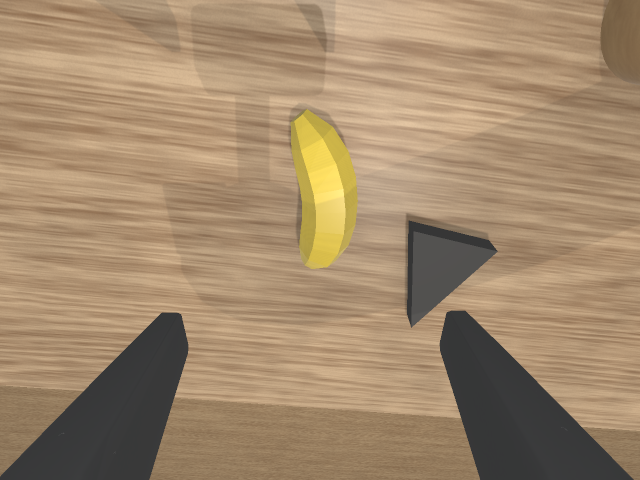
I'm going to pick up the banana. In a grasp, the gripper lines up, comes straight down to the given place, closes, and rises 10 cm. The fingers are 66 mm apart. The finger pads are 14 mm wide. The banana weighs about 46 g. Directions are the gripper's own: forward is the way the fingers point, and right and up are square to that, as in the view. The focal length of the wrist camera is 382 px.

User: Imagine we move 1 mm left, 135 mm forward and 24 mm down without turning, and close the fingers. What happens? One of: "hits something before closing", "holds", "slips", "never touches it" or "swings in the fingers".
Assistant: holds
